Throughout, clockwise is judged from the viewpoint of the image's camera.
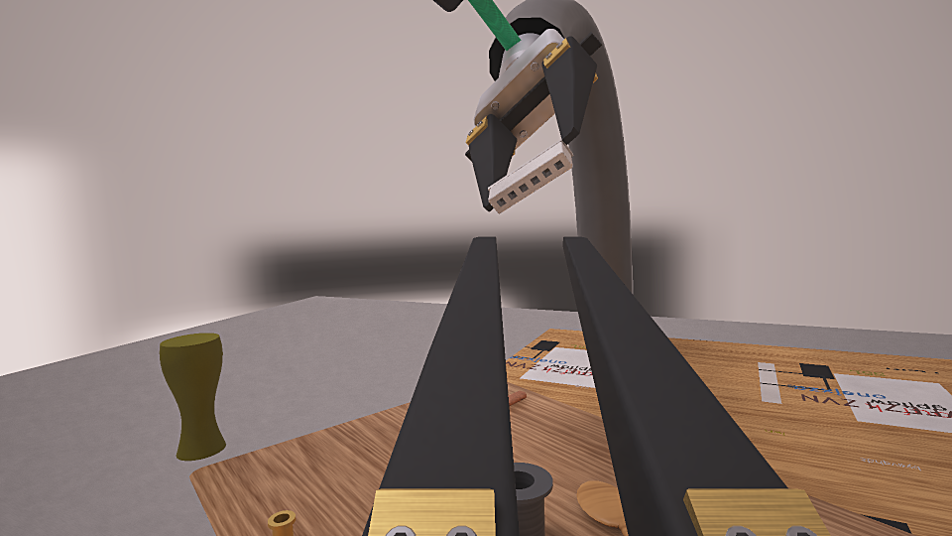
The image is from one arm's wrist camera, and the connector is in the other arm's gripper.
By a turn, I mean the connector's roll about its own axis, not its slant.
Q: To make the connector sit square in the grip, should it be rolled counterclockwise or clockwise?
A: counterclockwise

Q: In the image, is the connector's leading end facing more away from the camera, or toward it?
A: toward
